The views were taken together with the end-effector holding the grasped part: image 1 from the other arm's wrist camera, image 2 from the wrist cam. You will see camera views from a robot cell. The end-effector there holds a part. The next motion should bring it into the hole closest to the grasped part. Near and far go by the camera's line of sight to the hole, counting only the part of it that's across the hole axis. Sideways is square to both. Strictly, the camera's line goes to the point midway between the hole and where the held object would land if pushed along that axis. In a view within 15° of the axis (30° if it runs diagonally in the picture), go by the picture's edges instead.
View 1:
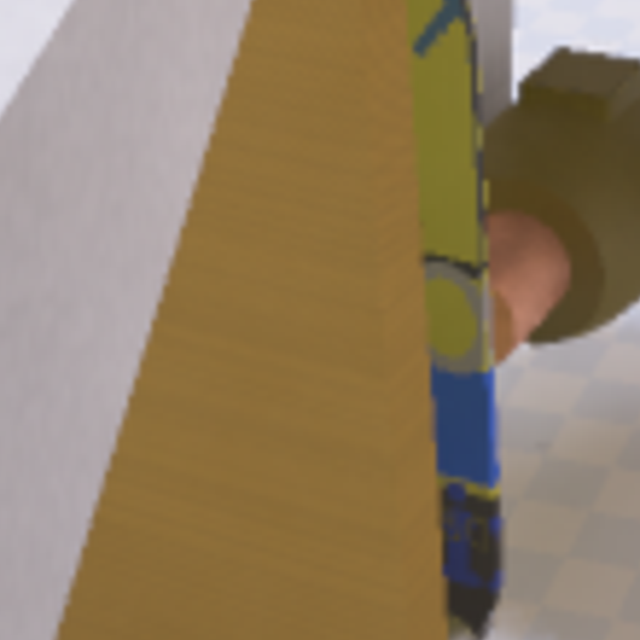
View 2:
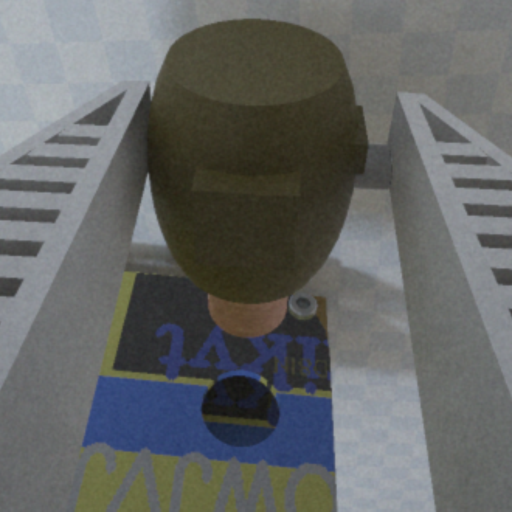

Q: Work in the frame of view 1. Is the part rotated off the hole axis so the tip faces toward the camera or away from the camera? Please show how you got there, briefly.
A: Tip at (464, 318)
30 mm back along its center line: (575, 200)
If it were straight, that would be at (587, 191)
The difference has a component of 14.2 px away from the camera
At about 6.51 px/mm, that's 14.2 / 6.51 = 2.2 mm
Its tail end leans asin(2.2 / 30) = 4° that way, so its tip points toward the camera
Final answer: Toward
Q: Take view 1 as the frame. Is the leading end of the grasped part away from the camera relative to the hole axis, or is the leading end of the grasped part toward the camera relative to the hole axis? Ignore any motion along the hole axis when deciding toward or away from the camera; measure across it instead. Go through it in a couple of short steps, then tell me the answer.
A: View 1: tip at (464, 318), hole at (347, 407)
View 2: tip at (247, 306), hole at (240, 406)
Let g be the gap along the axis, d the offset away from view 1's camera, and s the offset to the right in view 1
s ≈ 2.3 mm
In view 1 it looks 15.2 mm out along the axis: 0.73 g - 0.68 d = 15.2
In view 2 it looks 15.1 mm out along the axis: 0.46 g + 0.66 d + 0.59 s = 15.1
Solving: g = 24.4 mm, d = 3.8 mm
Final answer: Away
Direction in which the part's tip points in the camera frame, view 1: [-0.35, 0.35, -0.87]
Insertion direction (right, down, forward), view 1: [-0.40, 0.39, -0.83]
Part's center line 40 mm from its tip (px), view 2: (253, 97)
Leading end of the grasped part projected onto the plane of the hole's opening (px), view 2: (238, 383)
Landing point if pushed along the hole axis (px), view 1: (344, 443)
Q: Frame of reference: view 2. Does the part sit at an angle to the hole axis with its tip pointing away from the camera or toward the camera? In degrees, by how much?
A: Toward, 3°
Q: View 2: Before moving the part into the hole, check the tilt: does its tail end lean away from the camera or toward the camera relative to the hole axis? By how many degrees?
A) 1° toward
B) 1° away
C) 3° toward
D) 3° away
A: D
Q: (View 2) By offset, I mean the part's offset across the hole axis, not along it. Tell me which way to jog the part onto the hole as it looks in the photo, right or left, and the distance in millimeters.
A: Right, 0.9 millimeters
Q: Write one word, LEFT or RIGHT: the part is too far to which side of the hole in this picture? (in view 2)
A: LEFT
